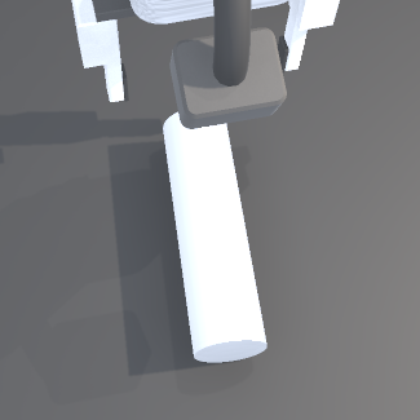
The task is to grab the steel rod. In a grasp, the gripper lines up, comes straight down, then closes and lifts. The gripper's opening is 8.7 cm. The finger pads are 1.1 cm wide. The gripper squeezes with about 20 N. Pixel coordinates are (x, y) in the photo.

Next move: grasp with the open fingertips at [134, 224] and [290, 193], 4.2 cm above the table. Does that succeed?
No.
